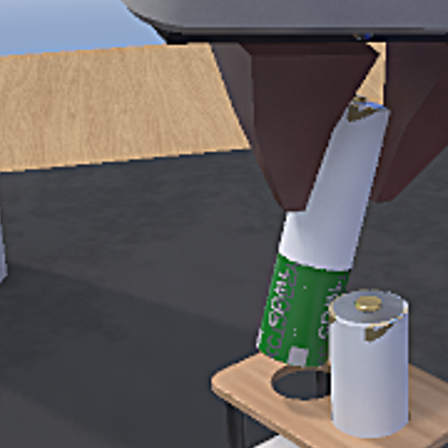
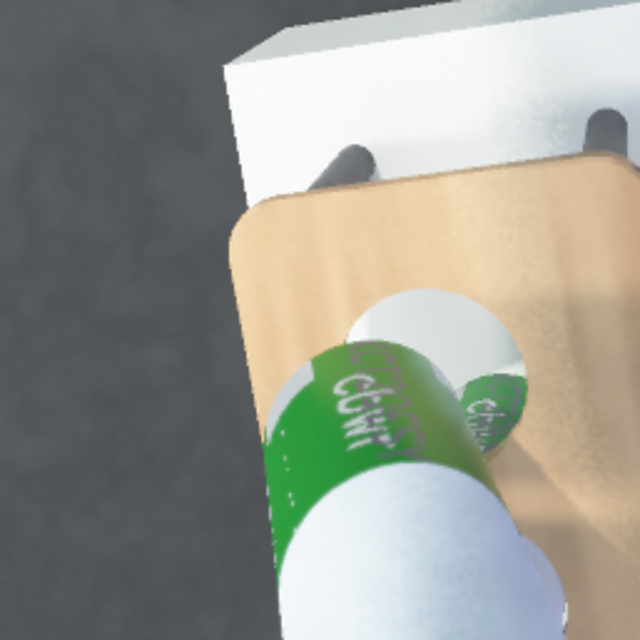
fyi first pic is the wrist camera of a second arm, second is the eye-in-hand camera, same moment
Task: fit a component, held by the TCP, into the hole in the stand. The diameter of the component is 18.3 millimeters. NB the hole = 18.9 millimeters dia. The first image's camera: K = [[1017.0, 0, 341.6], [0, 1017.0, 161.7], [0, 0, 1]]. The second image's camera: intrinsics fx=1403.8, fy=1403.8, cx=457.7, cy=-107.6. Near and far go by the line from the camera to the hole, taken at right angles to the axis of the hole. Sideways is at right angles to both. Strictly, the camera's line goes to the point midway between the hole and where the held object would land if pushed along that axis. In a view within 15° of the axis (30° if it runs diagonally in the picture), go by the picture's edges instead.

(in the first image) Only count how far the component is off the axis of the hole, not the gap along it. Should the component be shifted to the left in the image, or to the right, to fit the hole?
It should be shifted to the right.
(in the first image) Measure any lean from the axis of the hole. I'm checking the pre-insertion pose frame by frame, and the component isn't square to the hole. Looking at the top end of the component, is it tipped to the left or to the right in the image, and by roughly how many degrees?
To the right, about 15°
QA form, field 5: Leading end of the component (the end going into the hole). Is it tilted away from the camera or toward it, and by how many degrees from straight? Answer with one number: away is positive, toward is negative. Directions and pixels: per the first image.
-10°
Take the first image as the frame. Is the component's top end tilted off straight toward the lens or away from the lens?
Away from the lens, 10 degrees.
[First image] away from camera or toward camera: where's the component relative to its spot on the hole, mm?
toward camera, 3.4 mm
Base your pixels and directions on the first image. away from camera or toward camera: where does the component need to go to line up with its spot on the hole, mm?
away from camera, 3.4 mm
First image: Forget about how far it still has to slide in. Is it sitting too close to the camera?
Yes
